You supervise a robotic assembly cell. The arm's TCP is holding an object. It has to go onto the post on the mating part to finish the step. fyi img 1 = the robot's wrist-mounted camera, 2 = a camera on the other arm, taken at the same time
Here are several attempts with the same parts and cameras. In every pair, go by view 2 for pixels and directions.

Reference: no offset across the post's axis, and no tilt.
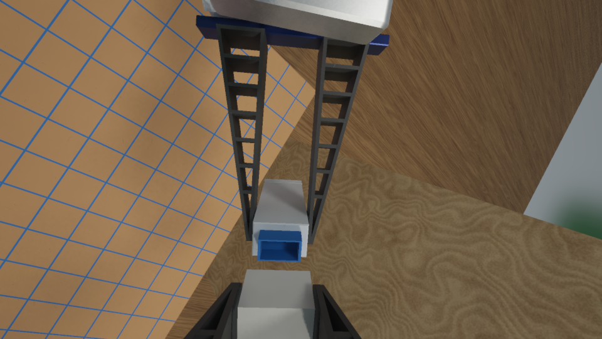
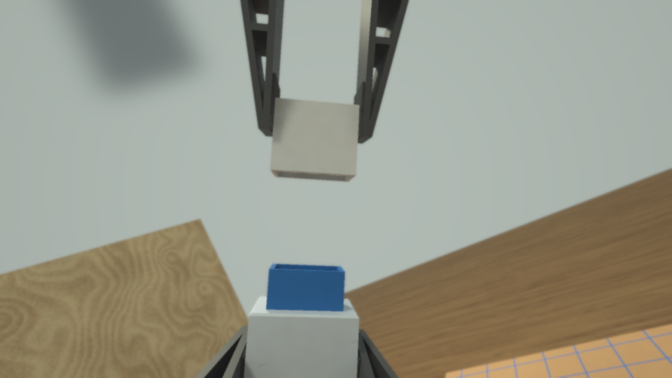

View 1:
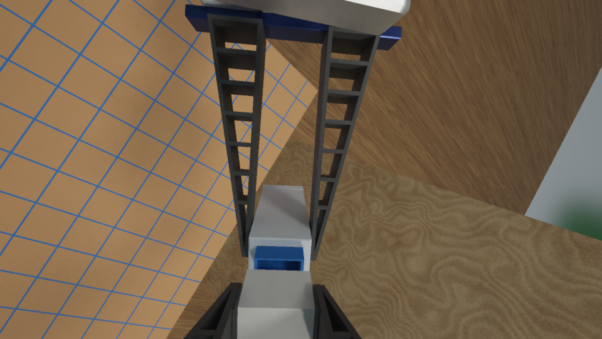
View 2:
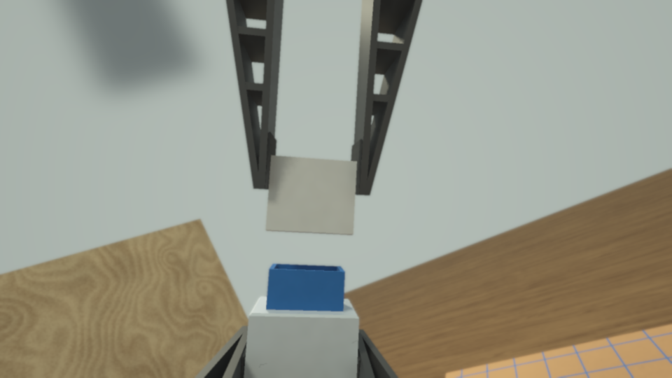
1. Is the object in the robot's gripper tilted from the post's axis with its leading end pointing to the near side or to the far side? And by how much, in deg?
0°
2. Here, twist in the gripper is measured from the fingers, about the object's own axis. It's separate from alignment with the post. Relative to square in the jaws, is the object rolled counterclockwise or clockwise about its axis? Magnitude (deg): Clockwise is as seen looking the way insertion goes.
0°
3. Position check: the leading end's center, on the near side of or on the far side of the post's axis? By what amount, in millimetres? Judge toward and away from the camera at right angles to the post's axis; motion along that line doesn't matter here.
0.0 mm
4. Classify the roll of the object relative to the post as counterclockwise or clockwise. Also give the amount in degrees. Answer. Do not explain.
0°
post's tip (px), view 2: (307, 267)
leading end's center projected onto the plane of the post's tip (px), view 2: (307, 267)
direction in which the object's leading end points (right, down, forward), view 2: [-0.05, 0.99, -0.11]
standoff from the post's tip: 10.4 mm

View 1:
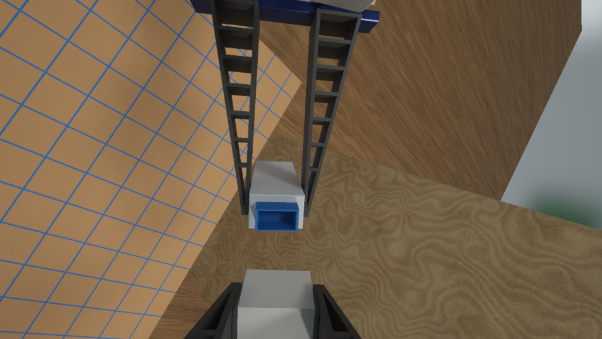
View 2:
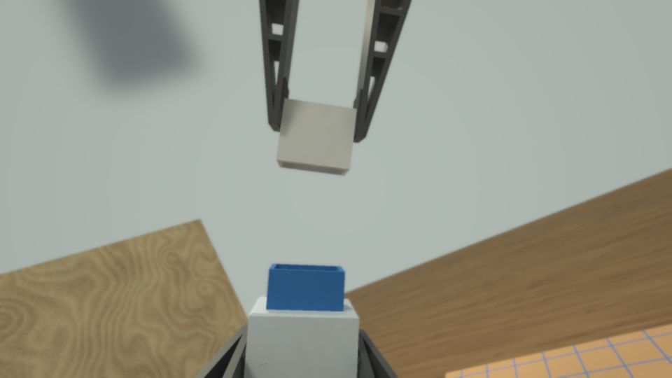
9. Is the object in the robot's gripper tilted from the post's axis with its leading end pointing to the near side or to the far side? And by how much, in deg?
0°
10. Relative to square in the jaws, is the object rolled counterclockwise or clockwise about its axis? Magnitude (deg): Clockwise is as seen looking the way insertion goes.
0°
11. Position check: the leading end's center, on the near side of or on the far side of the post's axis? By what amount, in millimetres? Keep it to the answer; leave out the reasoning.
far side, 13.9 mm
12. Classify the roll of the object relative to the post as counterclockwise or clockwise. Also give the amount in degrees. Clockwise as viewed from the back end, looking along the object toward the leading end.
0°
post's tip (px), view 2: (307, 267)
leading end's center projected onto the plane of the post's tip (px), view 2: (307, 261)
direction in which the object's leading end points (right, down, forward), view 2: [-0.11, 0.99, -0.11]
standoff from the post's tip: 32.0 mm

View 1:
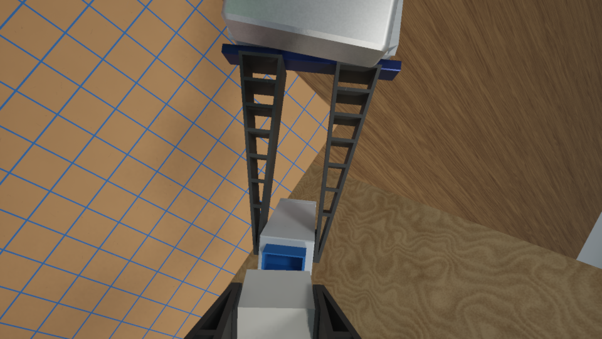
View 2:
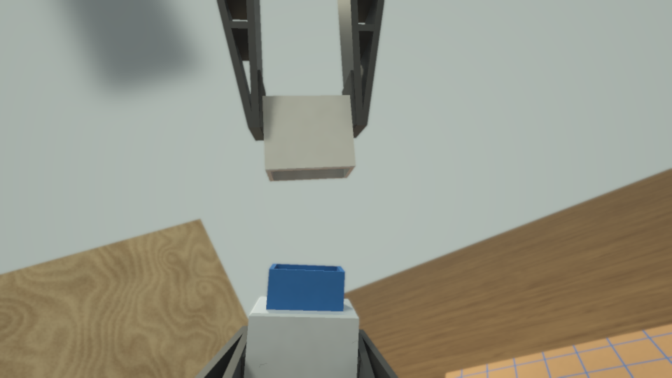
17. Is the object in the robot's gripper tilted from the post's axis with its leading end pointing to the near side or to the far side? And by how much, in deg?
near side, 5°
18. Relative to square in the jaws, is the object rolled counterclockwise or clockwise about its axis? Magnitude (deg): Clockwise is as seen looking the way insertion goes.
0°
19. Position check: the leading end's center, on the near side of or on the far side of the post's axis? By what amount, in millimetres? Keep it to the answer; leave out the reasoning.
near side, 4.9 mm
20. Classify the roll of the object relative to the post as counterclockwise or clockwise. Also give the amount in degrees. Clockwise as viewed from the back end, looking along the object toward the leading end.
counterclockwise, 1°
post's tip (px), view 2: (307, 267)
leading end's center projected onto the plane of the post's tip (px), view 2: (304, 269)
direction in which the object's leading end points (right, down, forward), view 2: [0.07, 0.98, -0.18]
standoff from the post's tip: 27.2 mm

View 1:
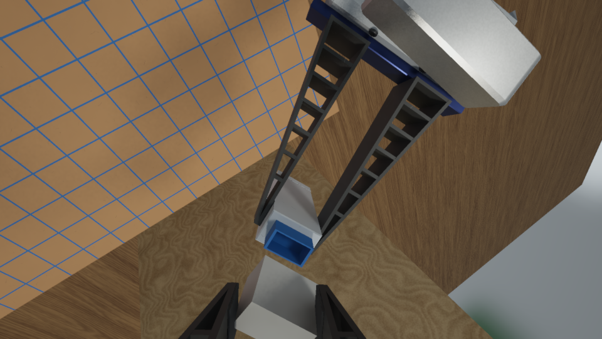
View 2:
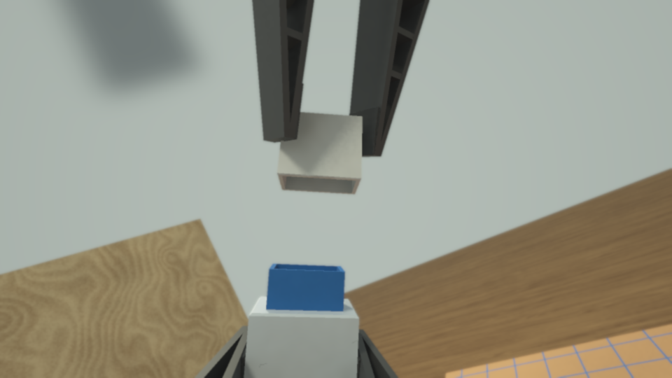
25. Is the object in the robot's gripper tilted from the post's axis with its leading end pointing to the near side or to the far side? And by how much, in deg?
near side, 14°
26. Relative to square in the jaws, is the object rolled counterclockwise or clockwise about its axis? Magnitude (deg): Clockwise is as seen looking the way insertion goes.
clockwise, 29°
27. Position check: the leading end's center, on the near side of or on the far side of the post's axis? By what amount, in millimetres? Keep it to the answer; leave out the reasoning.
far side, 1.4 mm
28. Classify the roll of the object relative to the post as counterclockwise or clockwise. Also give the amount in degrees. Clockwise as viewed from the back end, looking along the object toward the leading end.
clockwise, 2°
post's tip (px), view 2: (307, 267)
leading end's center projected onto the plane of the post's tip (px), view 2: (314, 267)
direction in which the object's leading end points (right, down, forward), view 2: [-0.04, 0.94, -0.34]
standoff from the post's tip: 25.0 mm
